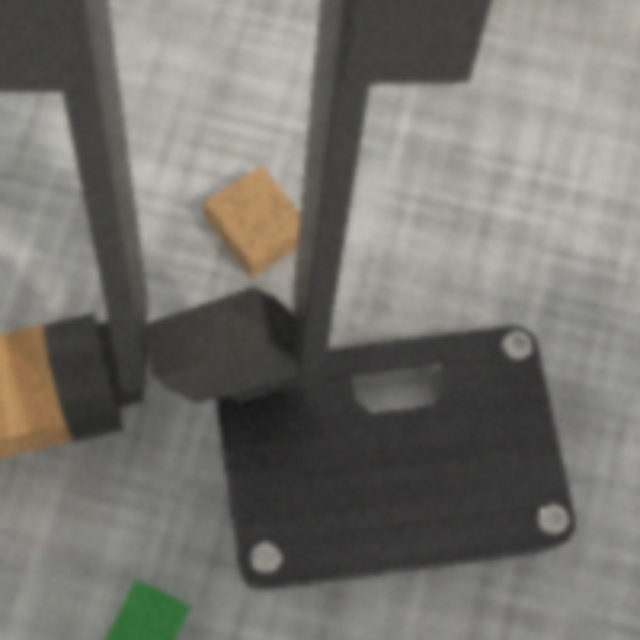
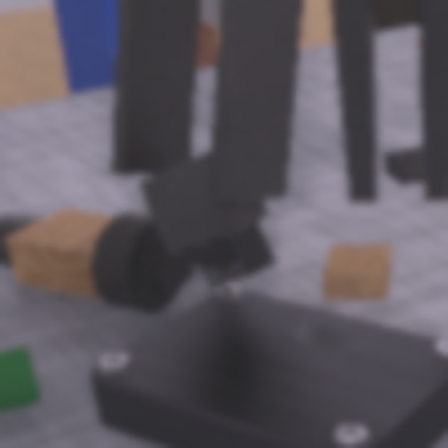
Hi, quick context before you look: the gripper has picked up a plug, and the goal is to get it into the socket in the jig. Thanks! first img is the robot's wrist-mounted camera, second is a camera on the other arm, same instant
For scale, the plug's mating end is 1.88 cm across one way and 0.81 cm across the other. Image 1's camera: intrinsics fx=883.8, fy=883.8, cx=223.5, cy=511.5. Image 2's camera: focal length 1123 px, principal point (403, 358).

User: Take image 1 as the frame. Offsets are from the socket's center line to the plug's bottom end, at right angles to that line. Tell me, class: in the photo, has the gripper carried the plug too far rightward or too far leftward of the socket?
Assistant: It has carried it too far leftward.
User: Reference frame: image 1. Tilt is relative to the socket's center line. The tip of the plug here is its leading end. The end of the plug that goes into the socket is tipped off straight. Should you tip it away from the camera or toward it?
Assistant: toward
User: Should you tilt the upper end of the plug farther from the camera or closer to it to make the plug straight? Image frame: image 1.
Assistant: farther
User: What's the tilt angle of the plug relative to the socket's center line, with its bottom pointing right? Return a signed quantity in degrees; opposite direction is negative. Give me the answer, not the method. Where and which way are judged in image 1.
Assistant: 22
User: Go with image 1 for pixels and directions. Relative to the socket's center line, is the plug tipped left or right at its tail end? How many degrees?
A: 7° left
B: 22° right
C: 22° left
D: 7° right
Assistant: C
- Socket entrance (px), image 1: (399, 389)
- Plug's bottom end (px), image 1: (266, 375)
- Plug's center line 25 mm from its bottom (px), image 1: (213, 339)
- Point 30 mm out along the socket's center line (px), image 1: (431, 335)
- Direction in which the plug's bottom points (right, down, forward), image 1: [0.42, 0.12, 0.90]
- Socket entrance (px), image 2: (331, 337)
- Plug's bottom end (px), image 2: (239, 277)
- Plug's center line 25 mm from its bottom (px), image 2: (192, 177)
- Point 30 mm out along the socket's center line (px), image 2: (322, 210)
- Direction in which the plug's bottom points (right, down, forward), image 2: [0.39, 0.89, 0.24]
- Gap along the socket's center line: 6.6 mm
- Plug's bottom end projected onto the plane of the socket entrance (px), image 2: (242, 303)
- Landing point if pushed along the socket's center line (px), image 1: (265, 386)
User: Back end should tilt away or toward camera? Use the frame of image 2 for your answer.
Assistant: toward
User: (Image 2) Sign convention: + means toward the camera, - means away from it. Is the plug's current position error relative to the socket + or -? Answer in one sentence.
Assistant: The error is -.
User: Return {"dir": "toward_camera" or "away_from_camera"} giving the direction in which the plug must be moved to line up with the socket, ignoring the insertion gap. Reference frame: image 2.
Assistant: {"dir": "toward_camera"}
